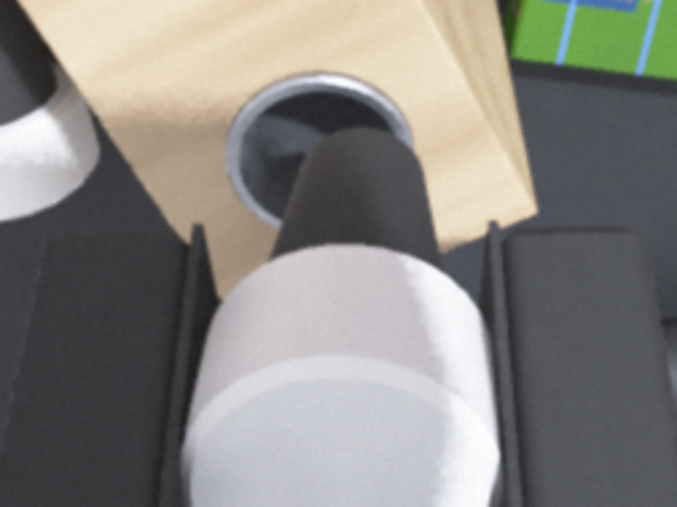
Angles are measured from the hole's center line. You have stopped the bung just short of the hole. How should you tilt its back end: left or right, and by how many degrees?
Right, 1.7°

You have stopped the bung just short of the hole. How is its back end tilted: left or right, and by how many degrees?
Left, 1.7°

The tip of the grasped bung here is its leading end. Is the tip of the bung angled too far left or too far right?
Too far right

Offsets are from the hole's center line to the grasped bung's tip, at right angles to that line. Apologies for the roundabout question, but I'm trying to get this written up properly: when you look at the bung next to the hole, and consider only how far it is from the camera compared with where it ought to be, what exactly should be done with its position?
Move it farther from the camera

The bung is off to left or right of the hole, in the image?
Right
